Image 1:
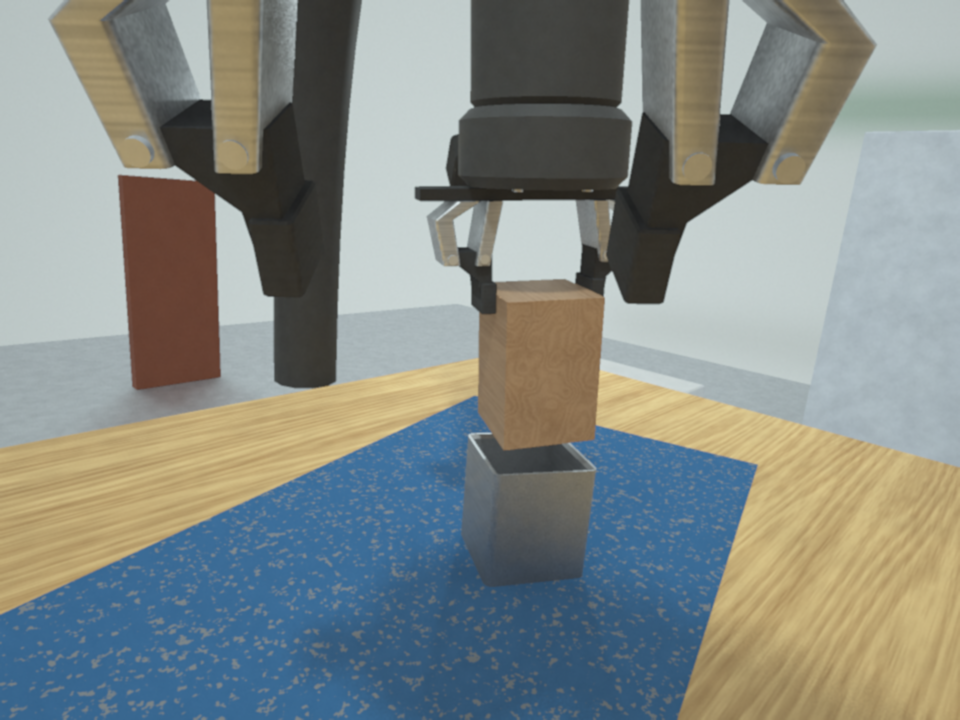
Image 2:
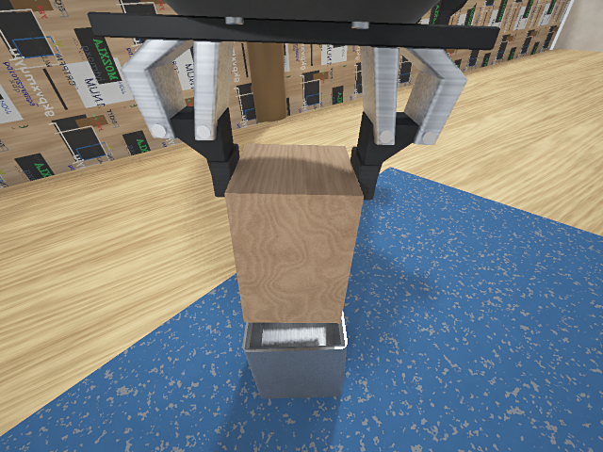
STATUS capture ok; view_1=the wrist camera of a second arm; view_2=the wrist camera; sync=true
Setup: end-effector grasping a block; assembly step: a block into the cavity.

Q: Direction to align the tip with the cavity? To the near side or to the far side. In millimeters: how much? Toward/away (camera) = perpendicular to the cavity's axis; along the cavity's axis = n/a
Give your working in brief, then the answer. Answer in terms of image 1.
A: Image 1: tip at [533, 425], cavity at [529, 451]
Image 2: tip at [293, 286], cavity at [295, 305]
Let g be the gap along the axis, d the offset away from image 1's camera, and s the offset to the right in image 1
s ≈ 0.9 mm
In image 1 it looks 13.7 mm out along the axis: 0.93 g + 0.38 d = 13.7
In image 2 it looks 10.6 mm out along the axis: 0.58 g - 0.72 d + 0.38 s = 10.6
Solving: g = 15.5 mm, d = -1.8 mm
So: far side, 1.8 mm

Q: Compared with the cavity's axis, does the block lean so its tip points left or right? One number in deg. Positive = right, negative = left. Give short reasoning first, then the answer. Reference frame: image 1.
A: Tip at [533, 425]
50 mm back along its center line: [537, 336]
If it were straight, that would be at [542, 335]
The difference has a component of 5.4 px left
At about 1.95 px/mm, that's 5.4 / 1.95 = 2.8 mm
Its top leans asin(2.8 / 50) = 3° that way, so its tip points right
So: 3

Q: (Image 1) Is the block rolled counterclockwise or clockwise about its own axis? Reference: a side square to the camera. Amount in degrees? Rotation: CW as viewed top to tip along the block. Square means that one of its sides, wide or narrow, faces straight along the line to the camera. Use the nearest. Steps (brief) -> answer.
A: Across its tip, its midline runs from [489, 430] to [575, 421]
Square to the camera, that would run from [488, 423] to [579, 428]
So it's rolled about 21° counterclockwise
So: counterclockwise, 21°

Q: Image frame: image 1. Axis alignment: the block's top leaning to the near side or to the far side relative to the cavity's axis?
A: near side
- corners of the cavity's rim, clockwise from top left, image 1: [473, 435], [554, 433], [590, 468], [499, 472]
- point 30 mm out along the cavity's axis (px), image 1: [534, 398]
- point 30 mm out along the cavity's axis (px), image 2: [291, 271]
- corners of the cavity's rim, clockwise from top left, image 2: [258, 275], [332, 272], [341, 342], [248, 346]
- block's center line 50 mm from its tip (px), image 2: [294, 213]
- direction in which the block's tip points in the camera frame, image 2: [-0.03, 0.81, 0.59]
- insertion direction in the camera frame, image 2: [0.05, 0.78, 0.63]
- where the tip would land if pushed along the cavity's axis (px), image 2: [294, 302]
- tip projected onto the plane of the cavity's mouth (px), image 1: [530, 452]
